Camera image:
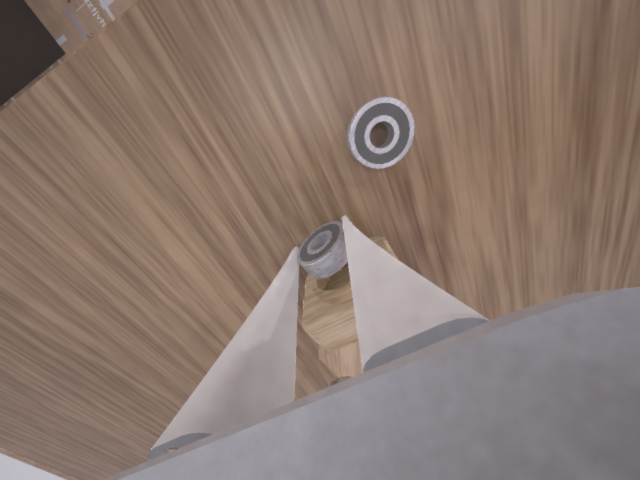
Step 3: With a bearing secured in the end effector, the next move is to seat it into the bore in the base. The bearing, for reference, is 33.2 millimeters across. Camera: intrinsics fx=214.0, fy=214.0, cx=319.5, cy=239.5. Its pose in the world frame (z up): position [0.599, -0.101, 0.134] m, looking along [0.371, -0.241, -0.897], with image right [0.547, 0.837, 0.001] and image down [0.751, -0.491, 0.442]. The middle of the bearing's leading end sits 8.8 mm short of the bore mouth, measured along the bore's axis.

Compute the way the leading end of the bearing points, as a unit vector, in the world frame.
[0.99, 0.08, -0.10]

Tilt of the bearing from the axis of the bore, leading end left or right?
Right

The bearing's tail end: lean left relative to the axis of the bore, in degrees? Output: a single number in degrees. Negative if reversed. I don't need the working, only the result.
6

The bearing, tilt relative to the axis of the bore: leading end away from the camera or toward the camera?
Away

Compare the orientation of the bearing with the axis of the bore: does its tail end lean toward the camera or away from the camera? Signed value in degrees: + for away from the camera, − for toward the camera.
-4

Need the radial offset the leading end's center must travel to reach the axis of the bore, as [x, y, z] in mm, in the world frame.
[0.0, 0.7, 2.9]

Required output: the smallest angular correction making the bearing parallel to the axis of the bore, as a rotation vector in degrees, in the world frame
[0, -6, -4]

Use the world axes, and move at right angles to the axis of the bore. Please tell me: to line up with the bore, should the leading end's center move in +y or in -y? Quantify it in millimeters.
+y, 0.7 mm

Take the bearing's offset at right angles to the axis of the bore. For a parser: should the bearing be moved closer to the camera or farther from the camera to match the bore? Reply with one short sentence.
It should be moved closer to the camera.

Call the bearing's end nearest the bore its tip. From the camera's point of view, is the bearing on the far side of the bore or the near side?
The far side
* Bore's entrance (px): [340, 267]
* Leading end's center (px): [331, 255]
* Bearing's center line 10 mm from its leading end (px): [320, 244]
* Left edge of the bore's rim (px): [317, 284]
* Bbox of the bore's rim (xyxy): [316, 248, 366, 290]
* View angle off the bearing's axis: 59 degrees
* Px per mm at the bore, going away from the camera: 0.9
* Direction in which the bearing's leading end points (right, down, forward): [0.61, 0.66, 0.44]
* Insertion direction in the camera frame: [0.55, 0.75, 0.37]
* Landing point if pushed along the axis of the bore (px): [338, 265]
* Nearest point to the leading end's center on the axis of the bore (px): [332, 257]
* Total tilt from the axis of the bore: 7 degrees
